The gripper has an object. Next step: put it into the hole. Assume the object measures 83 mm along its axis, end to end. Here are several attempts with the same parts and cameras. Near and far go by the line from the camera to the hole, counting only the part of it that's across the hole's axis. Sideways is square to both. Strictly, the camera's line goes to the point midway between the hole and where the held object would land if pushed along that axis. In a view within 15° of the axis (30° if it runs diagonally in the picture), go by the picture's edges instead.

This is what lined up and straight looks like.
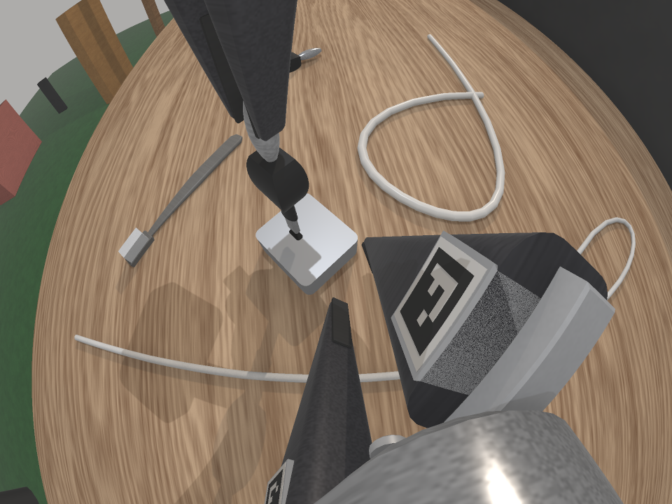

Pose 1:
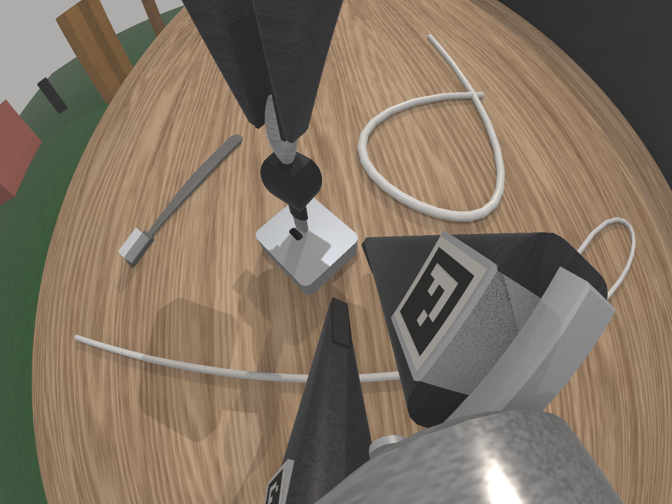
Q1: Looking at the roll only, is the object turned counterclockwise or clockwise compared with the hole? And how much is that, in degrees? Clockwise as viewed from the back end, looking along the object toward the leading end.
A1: 10° counterclockwise
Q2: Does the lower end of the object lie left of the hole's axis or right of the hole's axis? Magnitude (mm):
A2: 4.1 mm right
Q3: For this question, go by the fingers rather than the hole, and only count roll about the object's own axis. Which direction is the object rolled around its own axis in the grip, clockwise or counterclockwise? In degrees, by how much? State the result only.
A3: 0°
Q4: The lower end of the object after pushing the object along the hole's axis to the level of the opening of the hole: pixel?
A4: (302,229)

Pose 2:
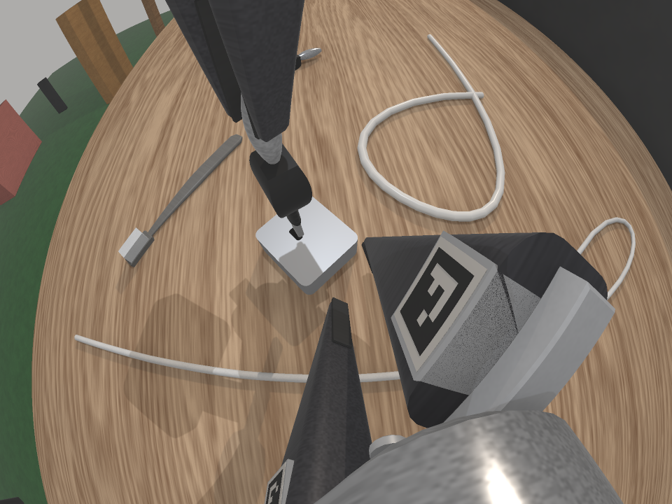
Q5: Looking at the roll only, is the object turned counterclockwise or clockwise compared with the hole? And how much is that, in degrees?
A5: 13° clockwise
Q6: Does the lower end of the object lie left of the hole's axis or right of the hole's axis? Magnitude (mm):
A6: 1.7 mm right
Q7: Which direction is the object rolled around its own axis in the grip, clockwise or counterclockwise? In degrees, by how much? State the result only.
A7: 14° clockwise
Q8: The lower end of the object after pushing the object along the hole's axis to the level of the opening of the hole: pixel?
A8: (302,242)

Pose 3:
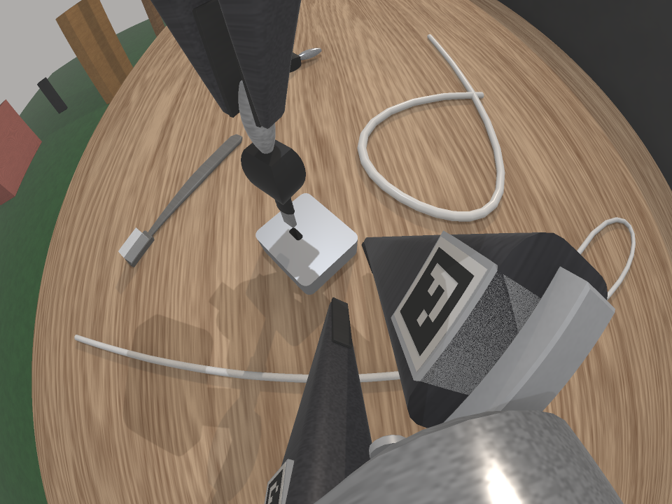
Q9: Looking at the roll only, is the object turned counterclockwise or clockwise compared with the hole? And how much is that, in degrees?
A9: 7° counterclockwise
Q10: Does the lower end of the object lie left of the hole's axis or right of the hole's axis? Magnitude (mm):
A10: 0.9 mm left
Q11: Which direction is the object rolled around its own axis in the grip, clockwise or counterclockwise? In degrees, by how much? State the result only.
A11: 6° clockwise
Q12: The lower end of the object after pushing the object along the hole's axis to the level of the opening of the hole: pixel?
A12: (293,231)

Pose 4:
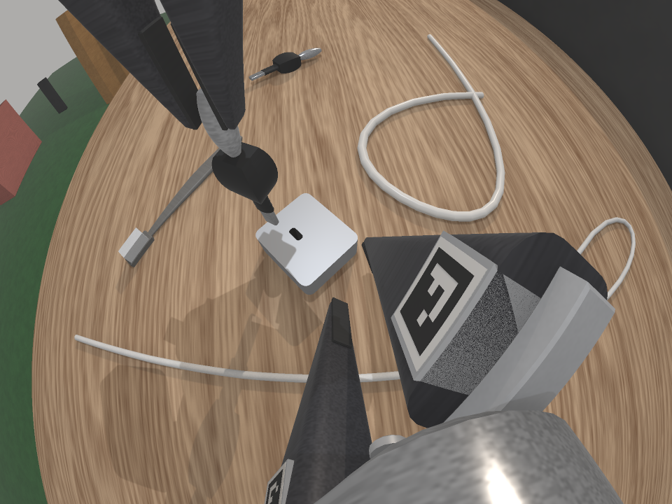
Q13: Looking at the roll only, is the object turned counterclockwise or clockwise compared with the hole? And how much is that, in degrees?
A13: 17° counterclockwise
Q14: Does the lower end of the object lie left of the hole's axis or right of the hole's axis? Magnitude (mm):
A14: 9.1 mm left
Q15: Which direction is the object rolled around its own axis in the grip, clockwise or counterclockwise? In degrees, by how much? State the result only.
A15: 14° clockwise
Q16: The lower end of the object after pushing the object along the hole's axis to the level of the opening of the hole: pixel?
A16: (276,230)

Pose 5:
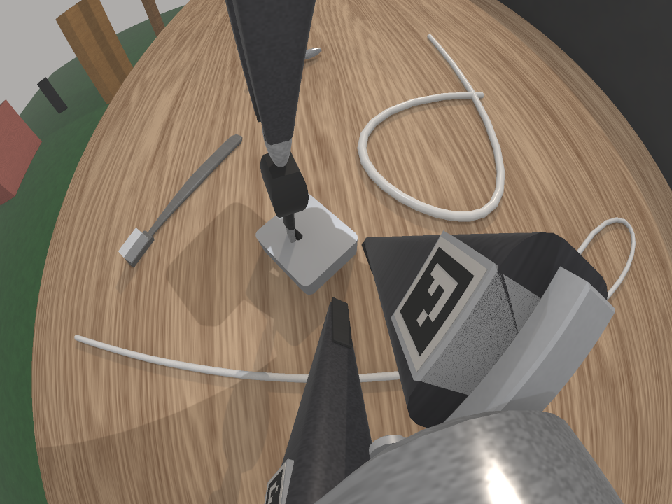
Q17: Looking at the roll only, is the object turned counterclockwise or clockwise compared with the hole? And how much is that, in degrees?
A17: 22° clockwise
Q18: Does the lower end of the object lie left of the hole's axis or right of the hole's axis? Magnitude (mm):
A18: 2.8 mm left
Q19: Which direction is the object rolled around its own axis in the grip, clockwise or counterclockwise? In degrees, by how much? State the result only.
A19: 0°
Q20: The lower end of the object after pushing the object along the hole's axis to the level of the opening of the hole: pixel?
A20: (291,237)

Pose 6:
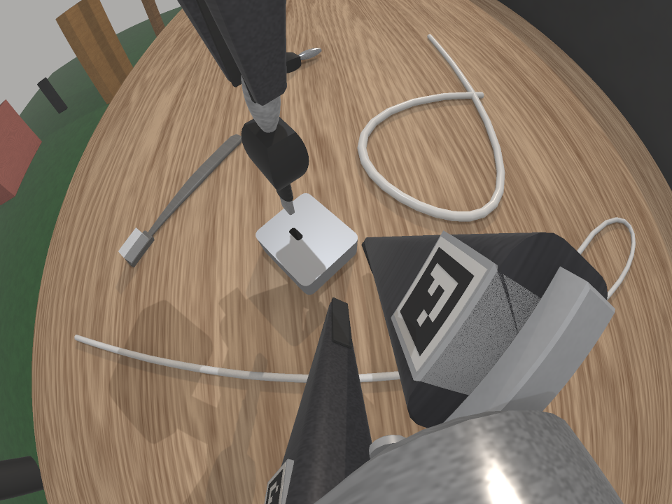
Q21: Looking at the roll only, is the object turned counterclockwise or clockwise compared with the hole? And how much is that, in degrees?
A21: 6° clockwise
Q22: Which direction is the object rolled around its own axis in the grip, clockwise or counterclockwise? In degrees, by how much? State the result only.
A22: 1° clockwise
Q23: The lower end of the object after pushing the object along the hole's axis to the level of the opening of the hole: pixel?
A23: (295,230)

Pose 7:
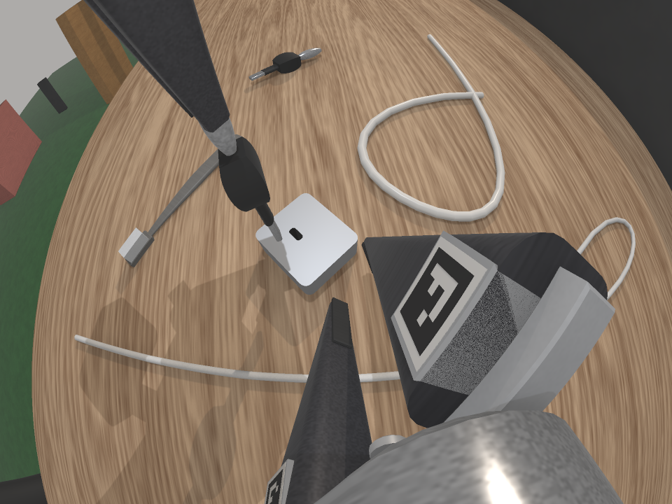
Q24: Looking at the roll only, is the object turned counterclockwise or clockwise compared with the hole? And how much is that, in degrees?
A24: 24° clockwise
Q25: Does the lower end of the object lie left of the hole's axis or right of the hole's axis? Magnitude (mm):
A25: 8.8 mm left
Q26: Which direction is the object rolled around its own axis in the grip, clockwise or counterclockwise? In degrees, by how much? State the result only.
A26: 24° clockwise
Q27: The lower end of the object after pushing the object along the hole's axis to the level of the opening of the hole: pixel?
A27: (282,245)
